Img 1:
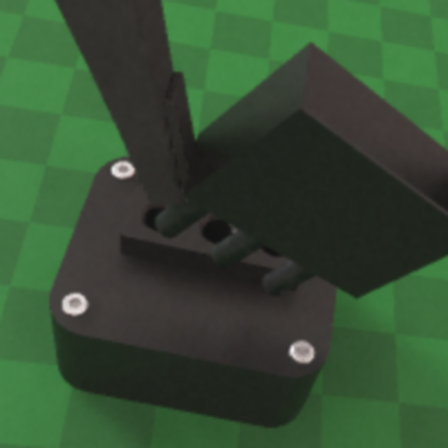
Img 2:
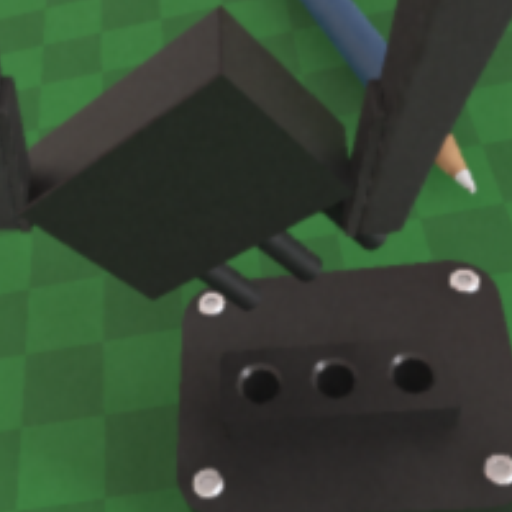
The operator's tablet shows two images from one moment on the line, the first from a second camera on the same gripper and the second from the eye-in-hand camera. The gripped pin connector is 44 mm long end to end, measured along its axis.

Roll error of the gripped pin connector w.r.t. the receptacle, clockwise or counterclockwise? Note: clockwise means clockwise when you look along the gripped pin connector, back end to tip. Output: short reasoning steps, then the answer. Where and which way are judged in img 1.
Across its tip, its midline runs from [156, 219] to [281, 289]
Matched to the receptacle, that would run from [156, 218] to [280, 291]
So it's rolled about 2° counterclockwise
Answer: Counterclockwise

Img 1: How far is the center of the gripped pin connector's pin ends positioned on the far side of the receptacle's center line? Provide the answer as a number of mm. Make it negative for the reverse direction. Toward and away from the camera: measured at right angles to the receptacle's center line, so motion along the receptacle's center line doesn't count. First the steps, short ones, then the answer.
Img 1: tip at [222, 256], receptacle at [218, 229]
Img 2: tip at [310, 269], receptacle at [334, 378]
Let g be the gap along the axis, d the offset away from img 1's camera, and s the offset to the right in img 1
s ≈ 1.7 mm
In img 1 it looks -4.7 mm out along the axis: 0.59 g + 0.81 d - 0.01 s = -4.7
In img 2 it looks 17.5 mm out along the axis: 0.49 g - 0.87 d + 0.02 s = 17.5
Solving: g = 11.1 mm, d = -13.8 mm
Answer: -13.8

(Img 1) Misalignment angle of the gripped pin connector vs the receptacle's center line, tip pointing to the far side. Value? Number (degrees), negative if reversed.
+1

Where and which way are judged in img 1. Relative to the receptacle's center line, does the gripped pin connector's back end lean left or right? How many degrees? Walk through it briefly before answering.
Tip at [222, 256]
30 mm back along its center line: [336, 185]
If it were straight, that would be at [244, 145]
The difference has a component of 99.1 px right
At about 6.53 px/mm, that's 99.1 / 6.53 = 15.2 mm
Its back end leans asin(15.2 / 30) = 30° that way, so its tip points left
Answer: 30° right
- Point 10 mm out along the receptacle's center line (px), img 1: [223, 199]
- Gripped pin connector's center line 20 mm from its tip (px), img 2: [229, 205]
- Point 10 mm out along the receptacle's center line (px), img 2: [330, 345]
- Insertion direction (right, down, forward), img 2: [0.22, 0.59, 0.78]
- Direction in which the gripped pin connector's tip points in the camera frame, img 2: [0.68, 0.46, 0.56]
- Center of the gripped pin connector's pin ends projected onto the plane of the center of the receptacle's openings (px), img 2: [316, 307]
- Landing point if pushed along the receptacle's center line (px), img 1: [215, 288]
